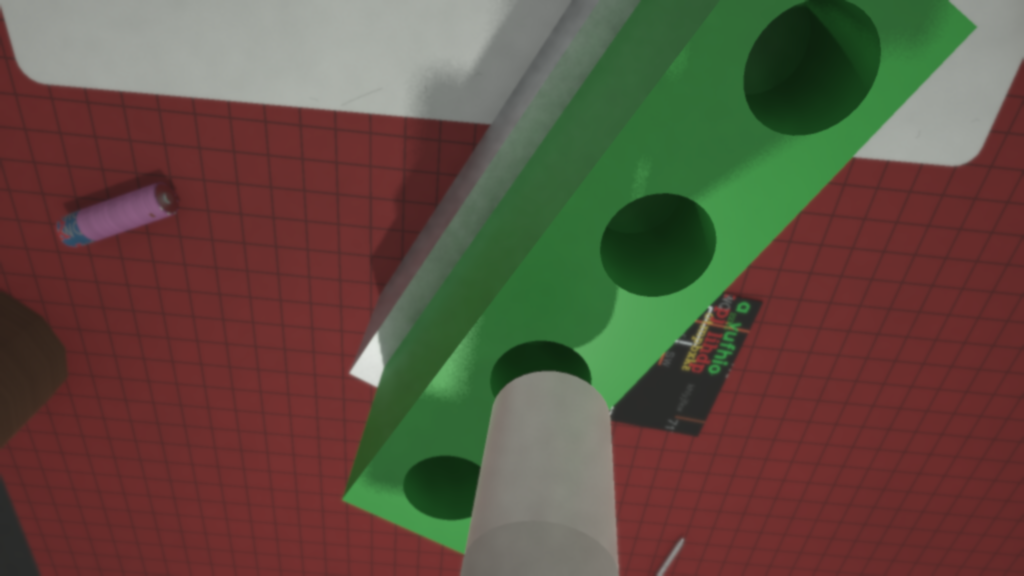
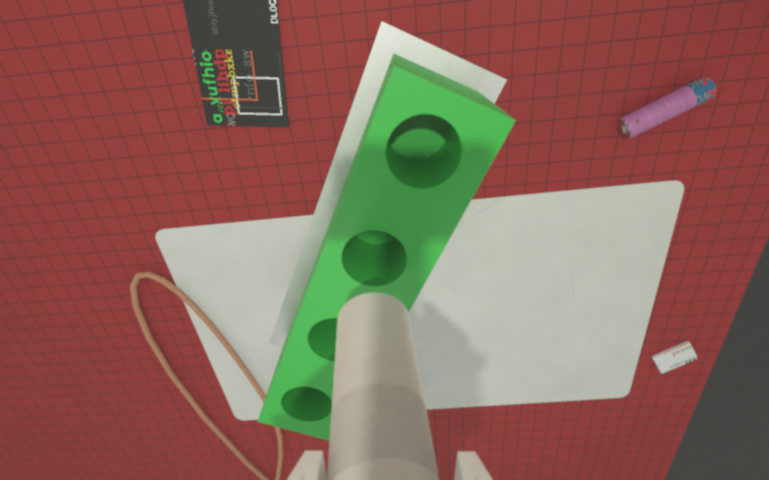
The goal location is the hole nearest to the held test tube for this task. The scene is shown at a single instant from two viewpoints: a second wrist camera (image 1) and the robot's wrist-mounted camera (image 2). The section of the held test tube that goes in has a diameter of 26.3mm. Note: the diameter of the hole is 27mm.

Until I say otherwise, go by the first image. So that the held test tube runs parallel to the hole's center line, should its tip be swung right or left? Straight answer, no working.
left
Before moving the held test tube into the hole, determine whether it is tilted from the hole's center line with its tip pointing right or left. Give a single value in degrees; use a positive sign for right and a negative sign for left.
4
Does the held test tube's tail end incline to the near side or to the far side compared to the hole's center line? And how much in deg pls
1 degree to the near side
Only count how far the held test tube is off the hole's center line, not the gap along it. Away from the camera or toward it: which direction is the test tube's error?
Toward the camera.
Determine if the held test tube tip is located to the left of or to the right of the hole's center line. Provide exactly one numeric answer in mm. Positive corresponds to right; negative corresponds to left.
2
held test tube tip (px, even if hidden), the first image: [550, 416]
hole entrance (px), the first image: [540, 382]
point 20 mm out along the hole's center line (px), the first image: [542, 434]
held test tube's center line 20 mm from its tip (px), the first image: [546, 483]
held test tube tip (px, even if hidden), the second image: [373, 320]
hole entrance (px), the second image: [374, 259]
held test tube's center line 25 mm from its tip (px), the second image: [376, 372]
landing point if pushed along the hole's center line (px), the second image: [376, 280]
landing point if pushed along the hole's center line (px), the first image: [547, 350]
